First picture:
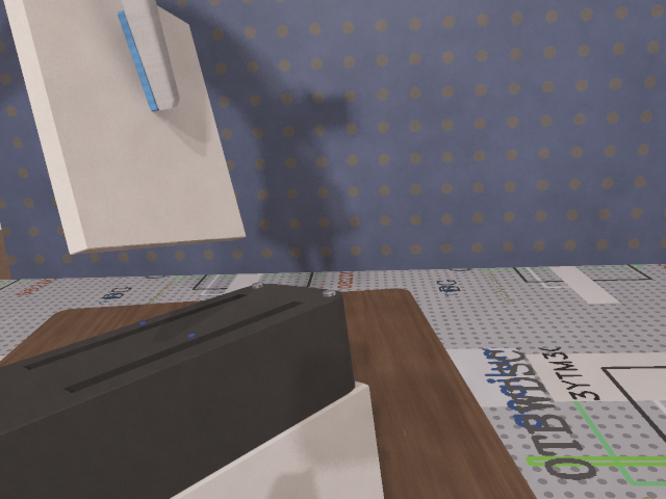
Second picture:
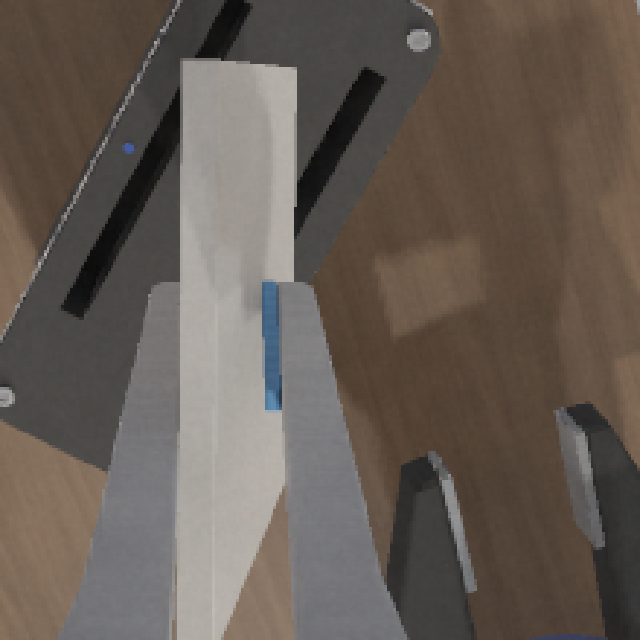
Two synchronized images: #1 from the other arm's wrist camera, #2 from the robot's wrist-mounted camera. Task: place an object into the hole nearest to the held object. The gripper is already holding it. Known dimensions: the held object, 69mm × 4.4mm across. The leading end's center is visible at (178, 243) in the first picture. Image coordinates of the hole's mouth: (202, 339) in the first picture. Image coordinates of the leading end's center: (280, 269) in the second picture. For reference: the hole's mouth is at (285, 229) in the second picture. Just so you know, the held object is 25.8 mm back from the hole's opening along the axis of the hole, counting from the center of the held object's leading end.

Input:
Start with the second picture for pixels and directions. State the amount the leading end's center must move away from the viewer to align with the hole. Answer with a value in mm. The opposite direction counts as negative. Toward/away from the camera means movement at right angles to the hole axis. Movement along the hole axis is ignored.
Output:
0
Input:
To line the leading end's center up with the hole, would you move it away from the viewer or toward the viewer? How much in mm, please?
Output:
0 mm
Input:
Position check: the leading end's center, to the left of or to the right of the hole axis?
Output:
Left
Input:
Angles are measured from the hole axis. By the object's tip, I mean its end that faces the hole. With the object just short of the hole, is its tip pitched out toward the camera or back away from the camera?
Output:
Back away from the camera
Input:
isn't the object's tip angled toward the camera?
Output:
no
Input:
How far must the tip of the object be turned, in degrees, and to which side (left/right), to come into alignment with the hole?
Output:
8.8 degrees, left
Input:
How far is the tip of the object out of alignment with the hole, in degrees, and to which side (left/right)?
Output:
8.8 degrees, right
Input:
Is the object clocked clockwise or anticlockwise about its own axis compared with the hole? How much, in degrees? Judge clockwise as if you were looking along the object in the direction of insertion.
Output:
28.4° anticlockwise
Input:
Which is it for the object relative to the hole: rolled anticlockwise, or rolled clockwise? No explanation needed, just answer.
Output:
Anticlockwise
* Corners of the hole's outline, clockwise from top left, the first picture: (63, 388), (294, 301), (305, 302), (71, 393)
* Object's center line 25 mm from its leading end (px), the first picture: (153, 150)
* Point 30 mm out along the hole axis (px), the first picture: (181, 227)
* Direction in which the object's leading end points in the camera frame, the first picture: [0.26, 0.96, -0.03]
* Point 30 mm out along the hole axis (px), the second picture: (293, 277)
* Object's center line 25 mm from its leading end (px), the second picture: (258, 294)
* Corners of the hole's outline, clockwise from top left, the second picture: (363, 65), (387, 77), (211, 385), (188, 374)
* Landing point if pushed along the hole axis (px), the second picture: (275, 229)
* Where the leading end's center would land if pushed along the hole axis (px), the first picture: (195, 339)
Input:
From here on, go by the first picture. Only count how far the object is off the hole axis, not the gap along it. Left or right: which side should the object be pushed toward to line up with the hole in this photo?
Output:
right
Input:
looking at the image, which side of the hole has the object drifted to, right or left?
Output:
left
